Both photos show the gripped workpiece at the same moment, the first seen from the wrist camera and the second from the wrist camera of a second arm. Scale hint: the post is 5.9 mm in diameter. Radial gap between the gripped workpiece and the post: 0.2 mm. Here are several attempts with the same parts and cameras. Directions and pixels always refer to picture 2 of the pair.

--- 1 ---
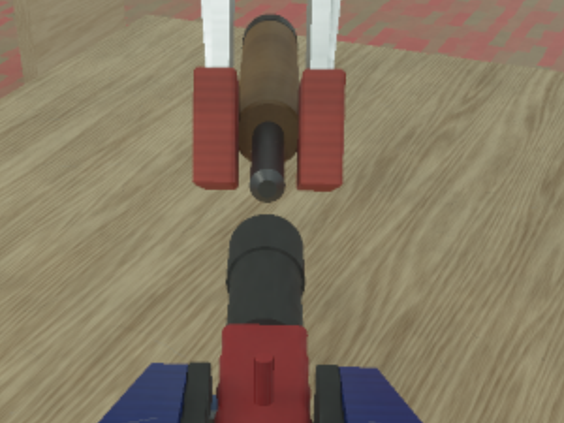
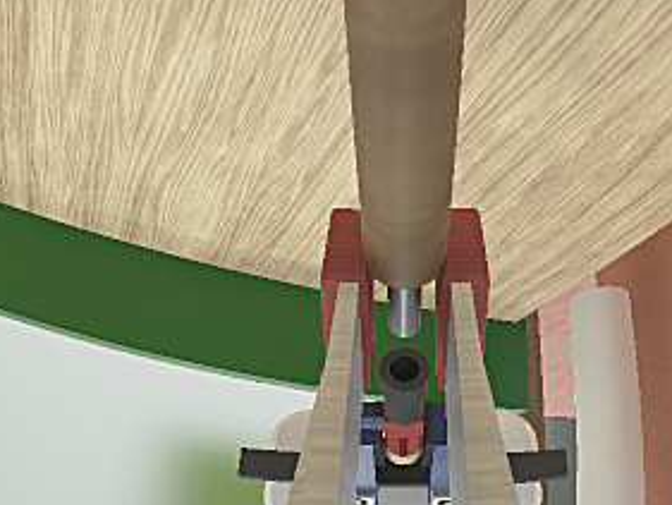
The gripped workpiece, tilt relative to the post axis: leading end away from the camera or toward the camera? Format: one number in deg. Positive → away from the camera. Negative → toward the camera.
0

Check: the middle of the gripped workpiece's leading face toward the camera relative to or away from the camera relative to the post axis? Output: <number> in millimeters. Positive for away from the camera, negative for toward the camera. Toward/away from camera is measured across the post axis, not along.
0
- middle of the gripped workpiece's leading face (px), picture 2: (404, 369)
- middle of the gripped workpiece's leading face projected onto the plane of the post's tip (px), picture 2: (404, 326)

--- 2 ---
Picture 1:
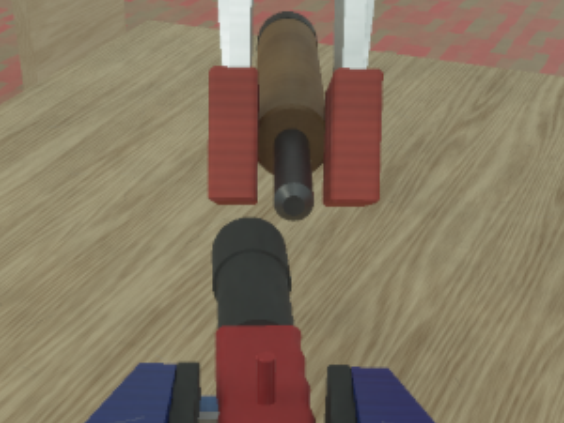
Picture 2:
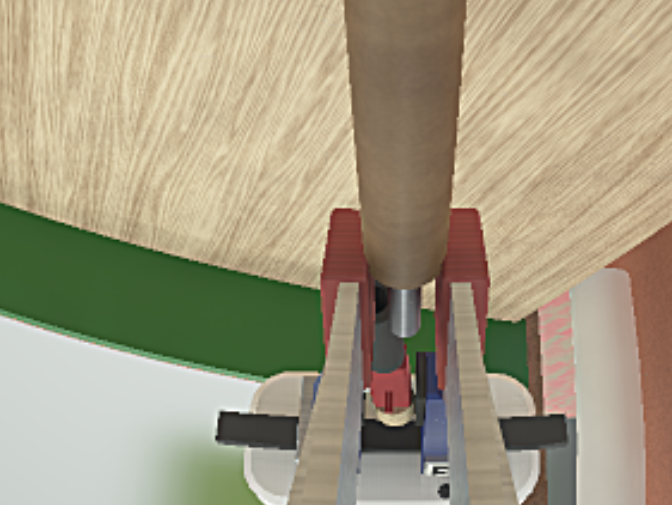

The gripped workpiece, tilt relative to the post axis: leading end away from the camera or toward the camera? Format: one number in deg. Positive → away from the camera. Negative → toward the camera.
0

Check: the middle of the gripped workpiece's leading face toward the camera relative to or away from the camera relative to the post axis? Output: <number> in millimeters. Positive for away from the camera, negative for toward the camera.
7
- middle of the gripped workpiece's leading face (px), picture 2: (372, 300)
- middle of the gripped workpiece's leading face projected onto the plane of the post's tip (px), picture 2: (372, 296)

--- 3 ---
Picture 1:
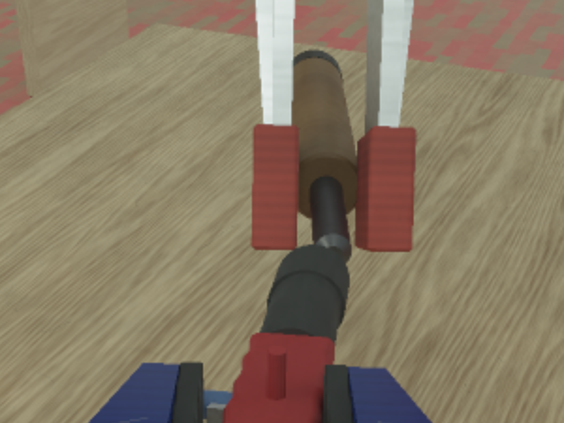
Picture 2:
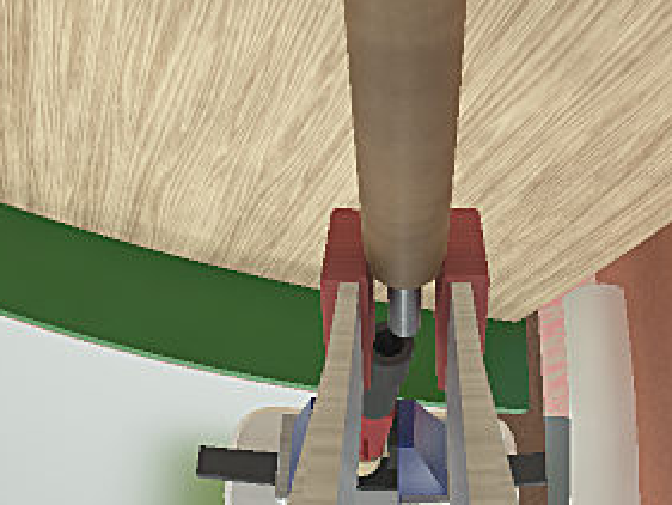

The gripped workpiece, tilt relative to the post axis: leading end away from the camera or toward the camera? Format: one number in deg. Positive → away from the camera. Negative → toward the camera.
6

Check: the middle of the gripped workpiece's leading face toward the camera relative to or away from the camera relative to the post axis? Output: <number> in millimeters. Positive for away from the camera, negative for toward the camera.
0
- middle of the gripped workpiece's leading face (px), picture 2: (388, 342)
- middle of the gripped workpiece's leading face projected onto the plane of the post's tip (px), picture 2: (387, 326)
